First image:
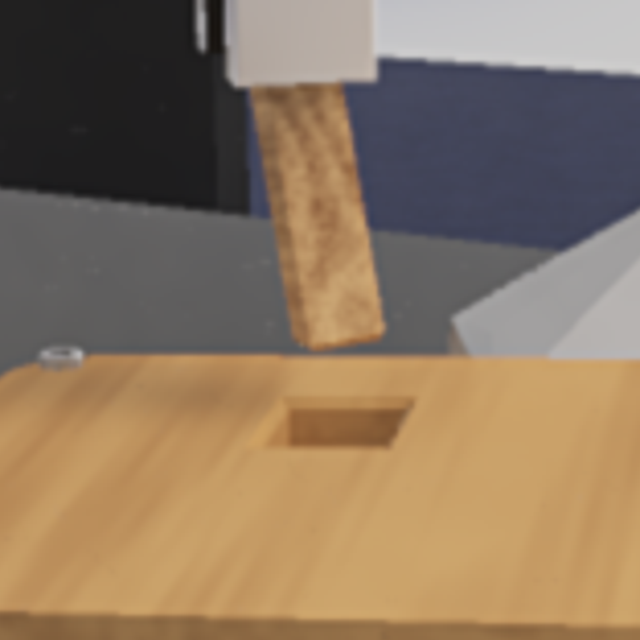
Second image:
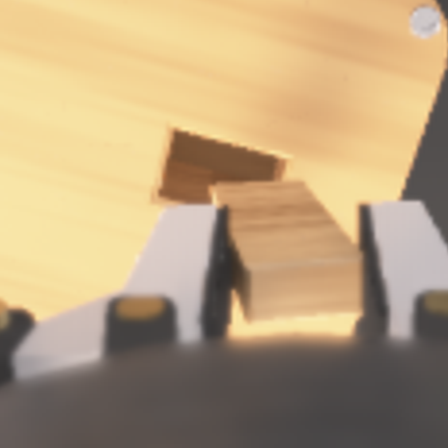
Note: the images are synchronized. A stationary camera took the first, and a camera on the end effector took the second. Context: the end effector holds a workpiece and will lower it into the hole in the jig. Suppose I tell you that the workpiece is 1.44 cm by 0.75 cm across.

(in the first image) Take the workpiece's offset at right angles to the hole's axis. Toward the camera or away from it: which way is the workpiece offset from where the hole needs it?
Away
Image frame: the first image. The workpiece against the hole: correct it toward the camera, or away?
toward the camera
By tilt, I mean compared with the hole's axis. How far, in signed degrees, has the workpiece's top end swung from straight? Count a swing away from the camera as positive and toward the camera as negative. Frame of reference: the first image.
+8.6°
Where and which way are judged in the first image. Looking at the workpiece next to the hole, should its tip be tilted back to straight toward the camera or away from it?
Its tip should be tilted back away from the camera.
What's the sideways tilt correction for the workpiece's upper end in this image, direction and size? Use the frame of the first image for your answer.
Right, 8.4°
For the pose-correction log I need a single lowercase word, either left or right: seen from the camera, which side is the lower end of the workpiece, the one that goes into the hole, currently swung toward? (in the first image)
right
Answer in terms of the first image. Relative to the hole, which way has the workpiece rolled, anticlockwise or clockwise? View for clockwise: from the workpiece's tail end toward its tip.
anticlockwise
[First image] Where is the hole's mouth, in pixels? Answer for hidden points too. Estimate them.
[333, 421]
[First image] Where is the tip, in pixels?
[339, 342]
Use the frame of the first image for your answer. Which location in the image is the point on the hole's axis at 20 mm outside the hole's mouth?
[328, 224]
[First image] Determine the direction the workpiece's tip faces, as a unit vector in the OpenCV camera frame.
[0.17, 0.98, 0.06]
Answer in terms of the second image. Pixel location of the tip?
[256, 203]
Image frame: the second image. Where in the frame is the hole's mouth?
[221, 180]
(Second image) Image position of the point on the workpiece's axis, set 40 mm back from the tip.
[302, 284]
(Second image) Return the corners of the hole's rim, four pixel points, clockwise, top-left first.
[173, 130], [288, 160], [268, 228], [156, 199]
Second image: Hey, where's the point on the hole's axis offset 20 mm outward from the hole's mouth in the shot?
[213, 227]
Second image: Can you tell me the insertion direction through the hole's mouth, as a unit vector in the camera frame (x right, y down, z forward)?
[-0.01, -0.43, 0.90]
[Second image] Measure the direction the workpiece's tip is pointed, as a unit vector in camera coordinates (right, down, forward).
[-0.17, -0.31, 0.94]
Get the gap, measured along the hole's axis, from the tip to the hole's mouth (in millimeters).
6.7 mm
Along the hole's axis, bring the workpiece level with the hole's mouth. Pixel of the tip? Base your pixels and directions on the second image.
[257, 188]
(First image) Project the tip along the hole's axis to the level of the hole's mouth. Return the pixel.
[340, 407]
